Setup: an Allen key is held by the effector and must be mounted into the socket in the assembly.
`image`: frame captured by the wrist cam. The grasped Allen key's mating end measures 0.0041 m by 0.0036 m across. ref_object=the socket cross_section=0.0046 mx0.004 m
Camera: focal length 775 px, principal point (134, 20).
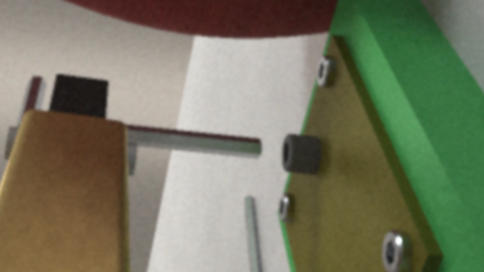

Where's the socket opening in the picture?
(286, 152)
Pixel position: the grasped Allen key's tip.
(260, 148)
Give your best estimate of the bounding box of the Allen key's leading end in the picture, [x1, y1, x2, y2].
[257, 138, 262, 158]
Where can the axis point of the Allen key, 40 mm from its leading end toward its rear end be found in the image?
(61, 127)
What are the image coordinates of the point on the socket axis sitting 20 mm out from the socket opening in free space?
(188, 141)
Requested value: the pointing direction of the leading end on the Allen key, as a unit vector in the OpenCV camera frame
[0.99, 0.11, 0.04]
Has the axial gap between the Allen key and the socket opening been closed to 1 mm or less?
No
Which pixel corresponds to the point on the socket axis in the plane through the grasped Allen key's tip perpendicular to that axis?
(259, 149)
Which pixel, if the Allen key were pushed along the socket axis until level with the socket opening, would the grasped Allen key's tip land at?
(287, 151)
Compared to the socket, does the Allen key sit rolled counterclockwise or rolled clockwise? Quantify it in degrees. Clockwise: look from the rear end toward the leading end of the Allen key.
Hard to tell from this view: somewhere between 25.0° clockwise and 10.0° counterclockwise. I'd look again from closer, or from another side.
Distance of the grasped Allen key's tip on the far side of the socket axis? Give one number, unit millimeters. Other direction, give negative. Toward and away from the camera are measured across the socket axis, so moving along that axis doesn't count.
-0.9
